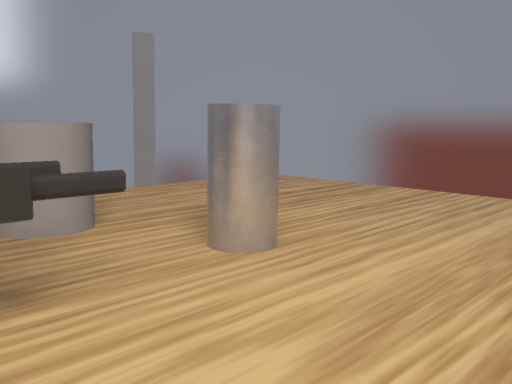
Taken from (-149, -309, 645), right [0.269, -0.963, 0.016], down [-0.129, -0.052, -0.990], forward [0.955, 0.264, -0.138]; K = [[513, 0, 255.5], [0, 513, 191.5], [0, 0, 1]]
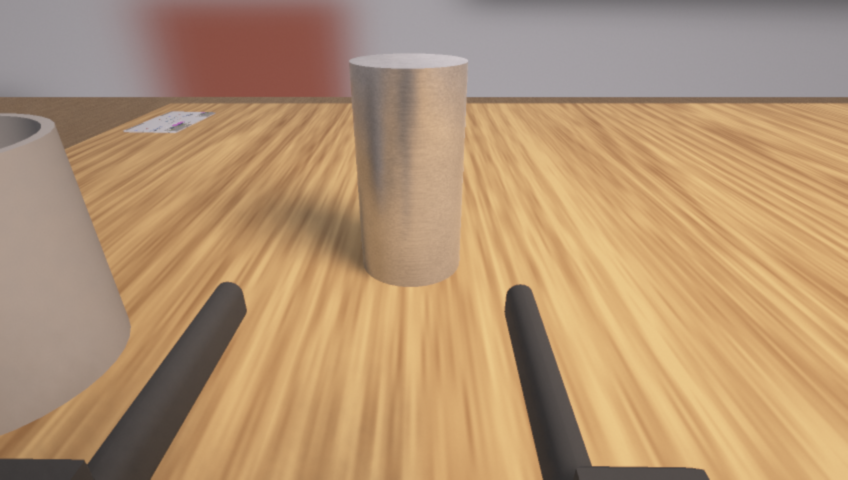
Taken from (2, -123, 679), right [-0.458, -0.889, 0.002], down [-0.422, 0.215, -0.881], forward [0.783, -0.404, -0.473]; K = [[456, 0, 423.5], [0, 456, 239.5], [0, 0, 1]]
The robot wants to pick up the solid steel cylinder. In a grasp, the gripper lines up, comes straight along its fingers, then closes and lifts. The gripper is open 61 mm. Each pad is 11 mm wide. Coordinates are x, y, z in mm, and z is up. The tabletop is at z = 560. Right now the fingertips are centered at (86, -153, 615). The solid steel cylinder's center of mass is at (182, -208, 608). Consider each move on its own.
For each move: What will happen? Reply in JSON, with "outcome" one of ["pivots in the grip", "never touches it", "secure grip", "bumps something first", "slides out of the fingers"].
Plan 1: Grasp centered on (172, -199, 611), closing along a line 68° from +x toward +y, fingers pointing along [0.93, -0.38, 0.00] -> {"outcome": "slides out of the fingers"}
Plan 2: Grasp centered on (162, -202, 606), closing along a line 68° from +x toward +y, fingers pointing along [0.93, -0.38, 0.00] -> {"outcome": "slides out of the fingers"}
